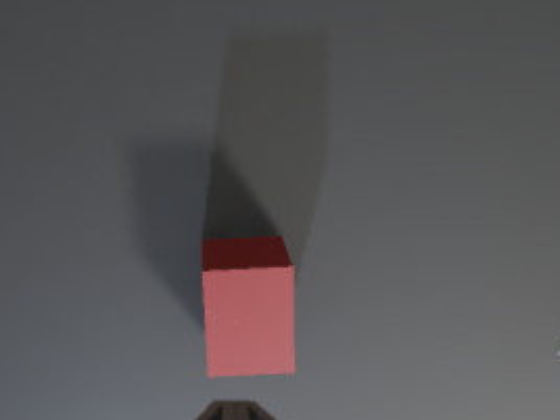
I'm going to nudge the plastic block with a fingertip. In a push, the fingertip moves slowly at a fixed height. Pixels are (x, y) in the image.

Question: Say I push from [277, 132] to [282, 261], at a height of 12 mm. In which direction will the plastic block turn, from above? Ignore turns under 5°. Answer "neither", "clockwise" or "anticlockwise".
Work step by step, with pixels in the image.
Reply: In the image, it goes mostly down.
The center of mass is at [246, 304]. Projected to the push's height, it's at [245, 297].
The push's line passes right of the center of mass.
Pushing down, right of the center of mass, turns it clockwise.
Answer: clockwise
